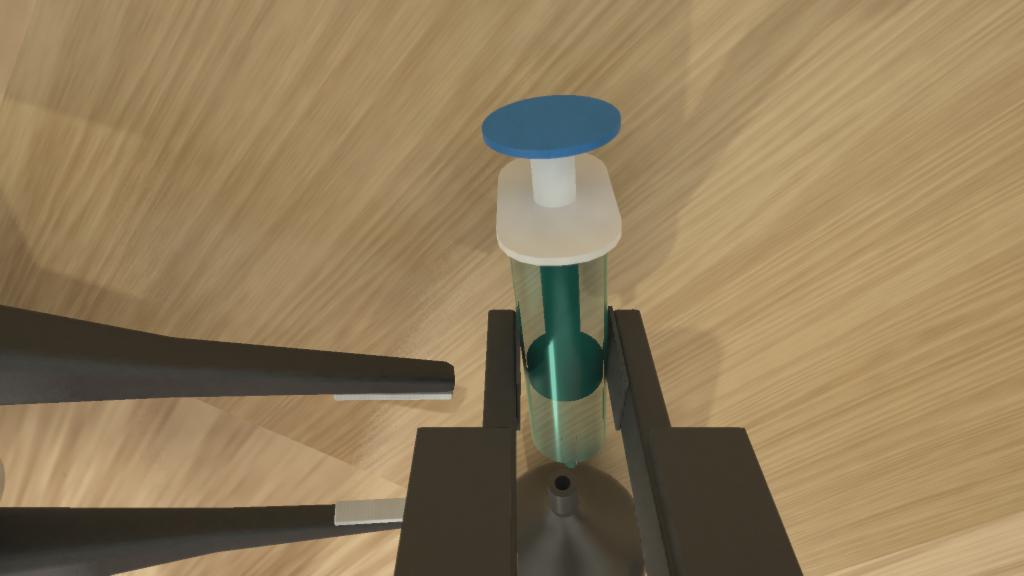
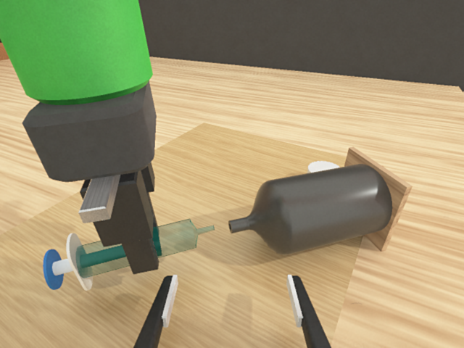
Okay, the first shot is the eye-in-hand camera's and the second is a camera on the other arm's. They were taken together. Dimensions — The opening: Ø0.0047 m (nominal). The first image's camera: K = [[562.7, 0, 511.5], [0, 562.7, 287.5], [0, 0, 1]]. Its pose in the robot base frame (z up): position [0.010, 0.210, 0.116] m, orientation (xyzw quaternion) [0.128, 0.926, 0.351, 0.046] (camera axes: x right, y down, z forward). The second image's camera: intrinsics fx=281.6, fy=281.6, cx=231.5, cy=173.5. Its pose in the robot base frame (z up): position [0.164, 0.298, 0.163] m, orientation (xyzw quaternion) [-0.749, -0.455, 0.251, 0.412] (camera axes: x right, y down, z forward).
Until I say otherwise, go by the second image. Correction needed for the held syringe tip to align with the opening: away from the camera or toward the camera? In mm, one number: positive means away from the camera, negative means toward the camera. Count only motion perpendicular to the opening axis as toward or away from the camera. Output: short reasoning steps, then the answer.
The second image: tip at (213, 227), opening at (230, 227)
The first image: tip at (570, 462), opening at (562, 482)
Let g be the gap along the axis, d the offset away from the second image's camera, and s the offset downward in the second image
s ≈ -2.0 mm
In the second image it looks 10.9 mm out along the axis: 0.98 g + 0.21 d = 10.9
In the first image it looks 2.8 mm across the axis (right is positive): 0.72 d - 0.69 s = 2.8
Solving: g = 10.7 mm, d = 2.0 mm
Final answer: -2.0

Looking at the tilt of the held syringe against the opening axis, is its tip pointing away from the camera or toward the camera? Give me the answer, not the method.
Toward

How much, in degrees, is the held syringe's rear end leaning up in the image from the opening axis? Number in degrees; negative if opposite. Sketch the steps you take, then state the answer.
Tip at (213, 227)
50 mm back along its center line: (138, 247)
If it were straight, that would be at (137, 244)
The difference has a component of 3.2 px down in the image
At about 1.6 px/mm, that's 3.2 / 1.6 = 2.0 mm
Its rear end leans asin(2.0 / 50) = 2° that way, so its tip points up in the image
Final answer: -2
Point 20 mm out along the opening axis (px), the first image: (559, 444)
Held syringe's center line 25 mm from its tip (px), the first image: (567, 405)
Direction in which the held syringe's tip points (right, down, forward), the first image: [0.10, 0.78, 0.62]
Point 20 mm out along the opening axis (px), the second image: (201, 233)
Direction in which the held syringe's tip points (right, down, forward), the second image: [0.95, -0.21, 0.22]
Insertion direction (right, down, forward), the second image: [0.95, -0.16, 0.25]
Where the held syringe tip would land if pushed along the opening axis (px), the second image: (229, 224)
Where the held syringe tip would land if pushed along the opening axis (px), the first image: (571, 482)
